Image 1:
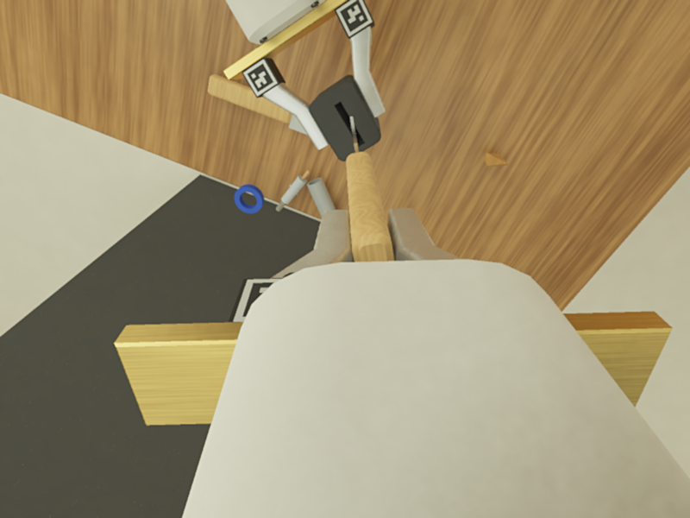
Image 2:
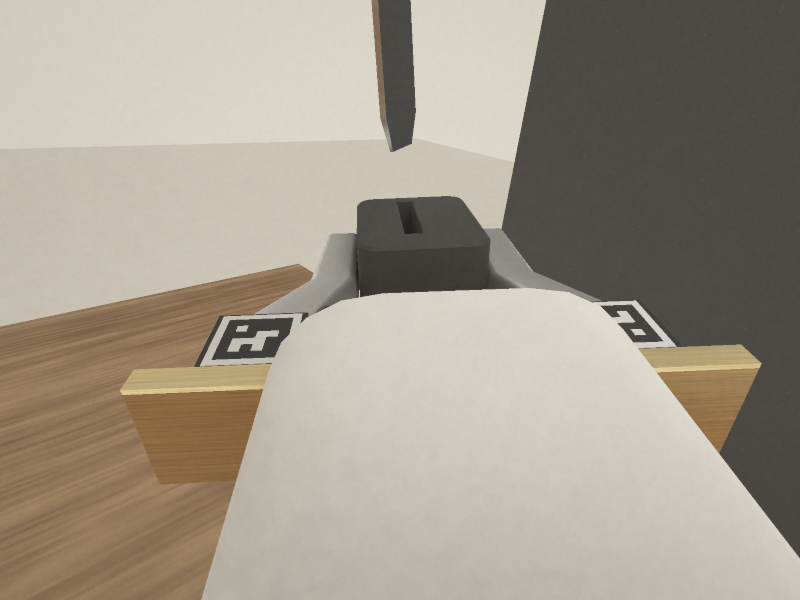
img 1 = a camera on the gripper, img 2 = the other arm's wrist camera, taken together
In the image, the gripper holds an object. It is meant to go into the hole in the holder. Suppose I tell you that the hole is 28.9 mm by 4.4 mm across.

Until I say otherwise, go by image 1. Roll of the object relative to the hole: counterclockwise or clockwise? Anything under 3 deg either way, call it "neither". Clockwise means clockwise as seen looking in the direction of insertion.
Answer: Clockwise
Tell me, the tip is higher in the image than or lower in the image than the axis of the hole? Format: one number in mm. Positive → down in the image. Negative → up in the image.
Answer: +3.6
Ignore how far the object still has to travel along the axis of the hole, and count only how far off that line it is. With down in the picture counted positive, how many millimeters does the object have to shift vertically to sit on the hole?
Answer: -3.6 mm
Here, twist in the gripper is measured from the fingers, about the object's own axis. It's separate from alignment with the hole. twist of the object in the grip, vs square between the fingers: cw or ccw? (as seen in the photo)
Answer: ccw
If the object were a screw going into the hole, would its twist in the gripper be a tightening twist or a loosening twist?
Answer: It would be a loosening twist of 9.4 degrees.
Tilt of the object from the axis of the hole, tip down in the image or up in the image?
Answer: Up
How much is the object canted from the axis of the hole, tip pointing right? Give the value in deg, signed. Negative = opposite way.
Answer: -3.6
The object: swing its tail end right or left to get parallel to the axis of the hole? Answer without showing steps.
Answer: Left
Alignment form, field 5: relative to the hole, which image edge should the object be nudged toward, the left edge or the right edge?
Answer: Left edge
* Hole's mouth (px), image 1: [349, 124]
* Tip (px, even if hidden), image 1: [354, 136]
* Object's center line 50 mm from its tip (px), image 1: [358, 161]
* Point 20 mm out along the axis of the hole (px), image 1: [348, 131]
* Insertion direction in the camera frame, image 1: [0.05, -0.47, 0.88]
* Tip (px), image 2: [401, 147]
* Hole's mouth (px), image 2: [408, 215]
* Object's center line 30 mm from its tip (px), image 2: [393, 14]
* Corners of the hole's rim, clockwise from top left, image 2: [396, 201], [411, 200], [423, 232], [404, 233]
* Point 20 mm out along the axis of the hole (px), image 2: [407, 136]
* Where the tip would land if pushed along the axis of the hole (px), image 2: [402, 210]
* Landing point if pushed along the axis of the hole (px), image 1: [355, 130]
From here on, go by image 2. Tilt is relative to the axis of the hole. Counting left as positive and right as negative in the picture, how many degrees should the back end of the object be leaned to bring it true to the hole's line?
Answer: -2.3°
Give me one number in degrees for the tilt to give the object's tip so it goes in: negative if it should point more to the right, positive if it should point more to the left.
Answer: +2.3°
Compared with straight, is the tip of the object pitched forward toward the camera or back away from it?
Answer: The tip is pitched forward toward the camera.
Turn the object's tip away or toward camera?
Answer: away
